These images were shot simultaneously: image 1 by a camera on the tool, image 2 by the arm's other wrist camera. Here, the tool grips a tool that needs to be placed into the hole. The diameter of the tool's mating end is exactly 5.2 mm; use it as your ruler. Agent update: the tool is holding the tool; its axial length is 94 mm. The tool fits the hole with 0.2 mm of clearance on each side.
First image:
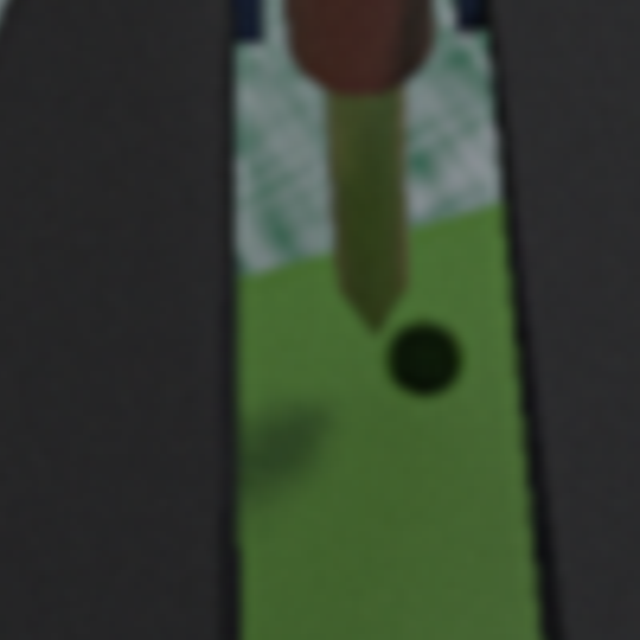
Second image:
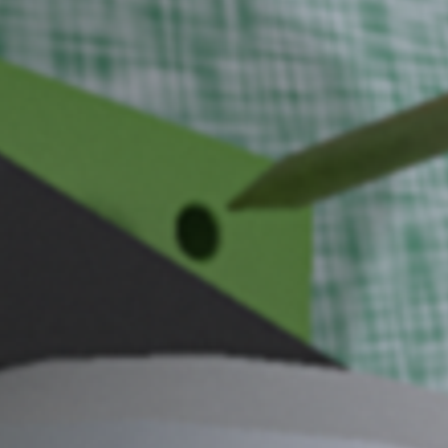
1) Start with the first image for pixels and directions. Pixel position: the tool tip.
(375, 330)
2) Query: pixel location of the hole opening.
(423, 357)
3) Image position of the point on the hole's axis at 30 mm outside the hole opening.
(419, 134)
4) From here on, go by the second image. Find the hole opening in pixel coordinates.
(199, 231)
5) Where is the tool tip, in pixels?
(228, 206)
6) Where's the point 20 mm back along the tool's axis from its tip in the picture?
(396, 142)
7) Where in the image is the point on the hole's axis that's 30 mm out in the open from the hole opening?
(444, 138)
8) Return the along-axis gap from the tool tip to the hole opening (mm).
7.5 mm
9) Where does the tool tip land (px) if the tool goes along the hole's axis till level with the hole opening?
(168, 229)
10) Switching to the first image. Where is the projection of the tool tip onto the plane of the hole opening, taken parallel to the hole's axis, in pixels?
(377, 380)
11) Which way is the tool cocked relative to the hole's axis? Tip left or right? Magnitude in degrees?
0 degrees
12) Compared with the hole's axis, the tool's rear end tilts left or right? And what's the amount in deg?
0 degrees
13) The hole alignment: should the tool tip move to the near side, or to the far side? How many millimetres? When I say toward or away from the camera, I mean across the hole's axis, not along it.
far side, 1.7 mm
